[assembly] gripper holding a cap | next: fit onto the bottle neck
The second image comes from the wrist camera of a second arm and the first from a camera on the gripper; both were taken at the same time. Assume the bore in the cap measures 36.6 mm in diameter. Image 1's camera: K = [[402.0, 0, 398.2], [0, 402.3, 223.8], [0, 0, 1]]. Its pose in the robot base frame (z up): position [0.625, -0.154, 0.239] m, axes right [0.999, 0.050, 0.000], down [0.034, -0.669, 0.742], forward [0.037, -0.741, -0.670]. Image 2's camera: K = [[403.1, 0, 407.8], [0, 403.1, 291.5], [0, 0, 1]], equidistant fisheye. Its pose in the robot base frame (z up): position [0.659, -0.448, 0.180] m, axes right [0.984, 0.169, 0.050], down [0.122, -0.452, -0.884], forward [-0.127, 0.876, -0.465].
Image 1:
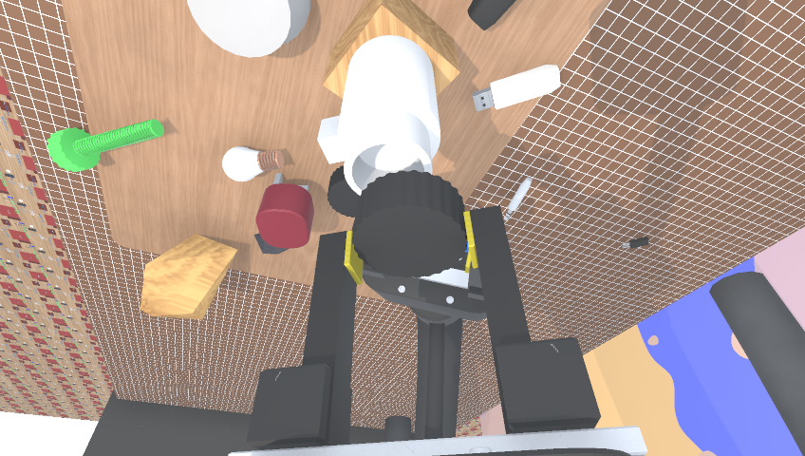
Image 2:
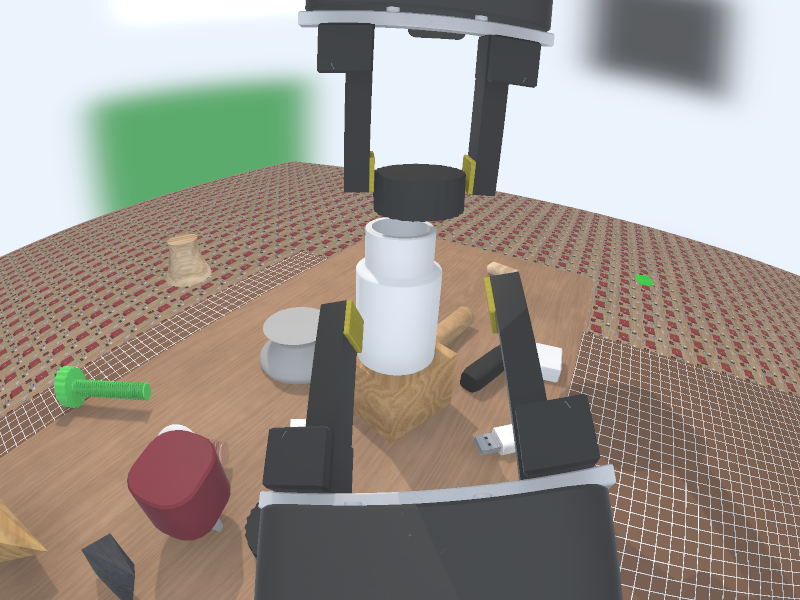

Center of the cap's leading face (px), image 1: x=410, y=210
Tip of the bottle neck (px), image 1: x=388, y=173
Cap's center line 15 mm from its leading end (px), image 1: x=409, y=240
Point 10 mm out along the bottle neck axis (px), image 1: x=387, y=190
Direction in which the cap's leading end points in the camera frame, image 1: [0.04, -0.75, 0.66]
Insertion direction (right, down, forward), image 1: [0.00, -0.74, 0.67]
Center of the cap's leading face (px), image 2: x=418, y=208
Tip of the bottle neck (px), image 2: x=401, y=226
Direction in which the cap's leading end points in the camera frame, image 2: [-0.01, 0.88, 0.47]
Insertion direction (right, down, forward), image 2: [-0.05, 0.88, 0.47]
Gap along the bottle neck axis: 12.7 mm
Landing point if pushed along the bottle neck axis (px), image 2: x=417, y=233
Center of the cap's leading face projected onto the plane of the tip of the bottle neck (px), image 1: x=409, y=188
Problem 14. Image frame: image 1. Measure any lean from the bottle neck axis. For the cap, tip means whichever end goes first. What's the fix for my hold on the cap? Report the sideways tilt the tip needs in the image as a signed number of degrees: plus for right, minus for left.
-2.4°
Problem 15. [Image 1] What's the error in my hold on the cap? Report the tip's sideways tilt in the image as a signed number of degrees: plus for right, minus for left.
2.4°
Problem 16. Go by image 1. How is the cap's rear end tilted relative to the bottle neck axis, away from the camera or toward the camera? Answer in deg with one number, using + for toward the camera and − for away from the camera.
-0.6
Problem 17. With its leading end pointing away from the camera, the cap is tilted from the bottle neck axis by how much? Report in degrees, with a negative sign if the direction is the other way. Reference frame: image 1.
-0.6
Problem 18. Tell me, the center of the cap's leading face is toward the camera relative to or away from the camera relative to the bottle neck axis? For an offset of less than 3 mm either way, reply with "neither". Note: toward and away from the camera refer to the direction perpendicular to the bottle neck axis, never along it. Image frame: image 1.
Away
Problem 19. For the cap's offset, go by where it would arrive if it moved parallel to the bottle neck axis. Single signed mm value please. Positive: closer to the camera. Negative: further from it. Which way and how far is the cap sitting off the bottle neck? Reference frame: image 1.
-8.2
